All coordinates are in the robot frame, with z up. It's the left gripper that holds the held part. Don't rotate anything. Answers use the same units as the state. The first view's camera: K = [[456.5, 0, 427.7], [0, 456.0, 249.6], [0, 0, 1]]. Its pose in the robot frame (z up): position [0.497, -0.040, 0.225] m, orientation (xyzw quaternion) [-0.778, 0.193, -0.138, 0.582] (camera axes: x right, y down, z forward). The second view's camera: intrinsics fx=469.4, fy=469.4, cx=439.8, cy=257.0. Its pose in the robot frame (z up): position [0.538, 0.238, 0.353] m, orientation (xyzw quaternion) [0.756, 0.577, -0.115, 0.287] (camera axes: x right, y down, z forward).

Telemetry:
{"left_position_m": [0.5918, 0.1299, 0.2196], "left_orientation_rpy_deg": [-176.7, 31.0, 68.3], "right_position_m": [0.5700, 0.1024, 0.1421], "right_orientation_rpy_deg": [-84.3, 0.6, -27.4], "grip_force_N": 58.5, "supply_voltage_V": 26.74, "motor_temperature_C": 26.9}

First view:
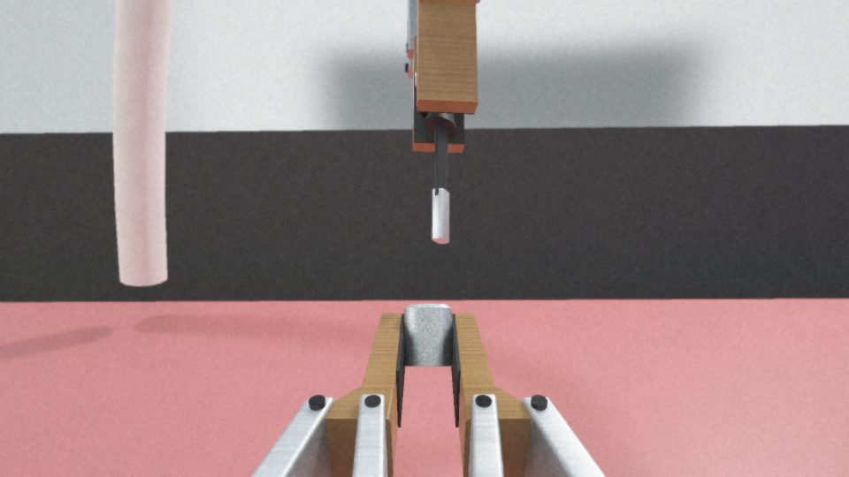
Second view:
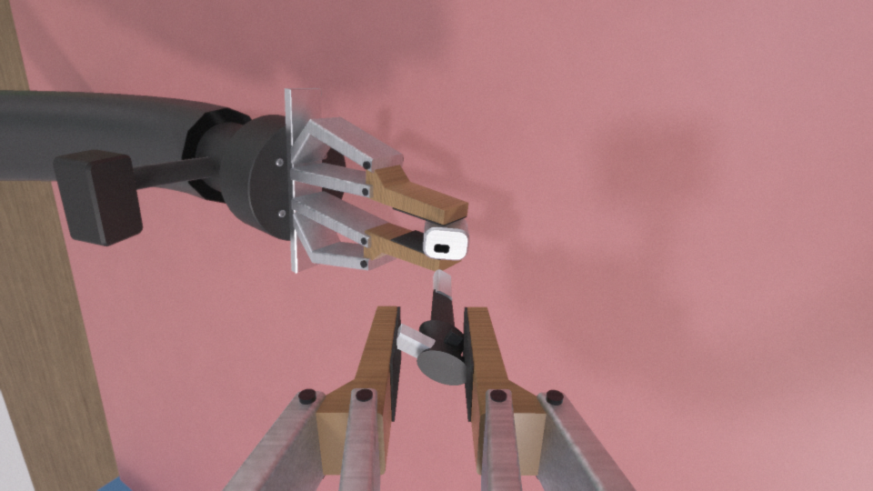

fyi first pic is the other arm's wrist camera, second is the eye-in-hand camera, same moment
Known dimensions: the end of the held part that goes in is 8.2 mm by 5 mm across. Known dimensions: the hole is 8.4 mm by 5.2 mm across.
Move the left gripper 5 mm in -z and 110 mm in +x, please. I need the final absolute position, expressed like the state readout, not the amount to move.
[0.7018, 0.1299, 0.2146]

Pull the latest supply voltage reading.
26.74 V
